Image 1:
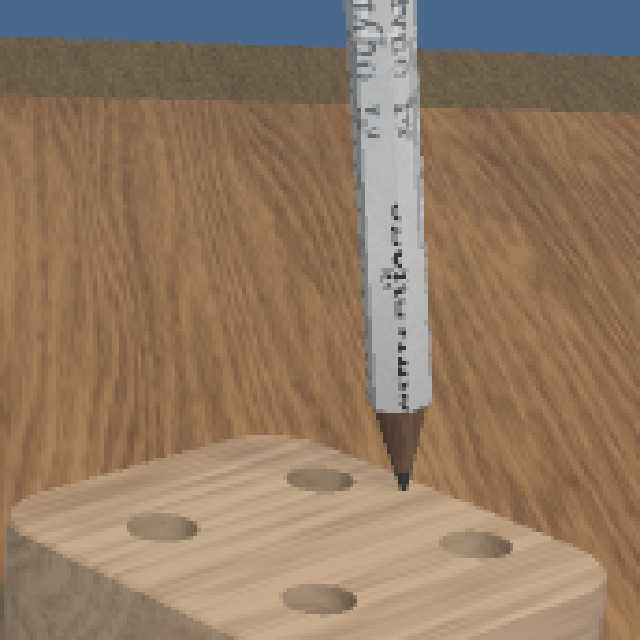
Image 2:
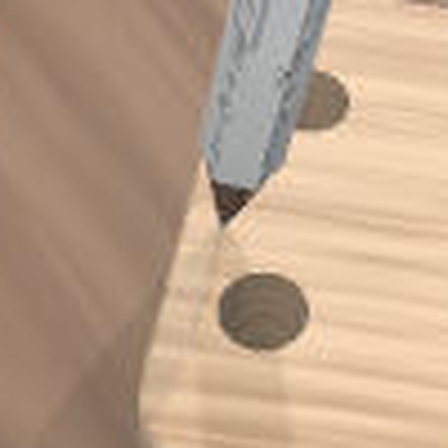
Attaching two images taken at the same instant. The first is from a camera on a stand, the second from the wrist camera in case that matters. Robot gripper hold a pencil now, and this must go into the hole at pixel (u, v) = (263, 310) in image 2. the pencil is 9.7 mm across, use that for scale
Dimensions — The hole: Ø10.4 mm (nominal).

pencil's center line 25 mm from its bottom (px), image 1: (396, 332)
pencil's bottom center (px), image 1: (403, 489)
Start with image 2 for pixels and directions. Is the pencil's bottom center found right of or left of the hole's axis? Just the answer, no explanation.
left
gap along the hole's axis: 0 mm
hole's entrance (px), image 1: (319, 479)
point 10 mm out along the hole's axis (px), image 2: (266, 260)
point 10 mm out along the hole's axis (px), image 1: (323, 416)
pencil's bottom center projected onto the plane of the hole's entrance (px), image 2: (223, 223)
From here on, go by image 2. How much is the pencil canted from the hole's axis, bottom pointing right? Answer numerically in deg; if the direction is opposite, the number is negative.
-7
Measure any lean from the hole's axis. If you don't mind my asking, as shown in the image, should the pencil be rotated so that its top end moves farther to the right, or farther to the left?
Its top end should move 7° farther to the left.
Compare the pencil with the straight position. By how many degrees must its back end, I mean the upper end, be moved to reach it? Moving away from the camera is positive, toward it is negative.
+3°
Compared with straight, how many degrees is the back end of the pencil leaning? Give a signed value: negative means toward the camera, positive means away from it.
-3°
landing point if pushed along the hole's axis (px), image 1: (403, 491)
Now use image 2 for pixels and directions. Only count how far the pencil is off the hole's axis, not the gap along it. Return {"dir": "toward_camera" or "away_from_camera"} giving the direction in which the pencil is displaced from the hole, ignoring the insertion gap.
{"dir": "away_from_camera"}
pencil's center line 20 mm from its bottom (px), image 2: (248, 125)
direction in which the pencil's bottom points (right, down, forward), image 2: [-0.22, 0.63, 0.74]
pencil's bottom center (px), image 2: (223, 222)
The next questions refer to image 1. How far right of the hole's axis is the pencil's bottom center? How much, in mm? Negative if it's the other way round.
13
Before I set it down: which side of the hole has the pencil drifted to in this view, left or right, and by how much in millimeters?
Right, 13 millimeters
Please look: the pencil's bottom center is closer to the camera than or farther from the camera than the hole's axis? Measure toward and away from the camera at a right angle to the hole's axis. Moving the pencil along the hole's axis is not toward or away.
closer
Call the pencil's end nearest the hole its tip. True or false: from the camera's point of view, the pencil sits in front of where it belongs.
True
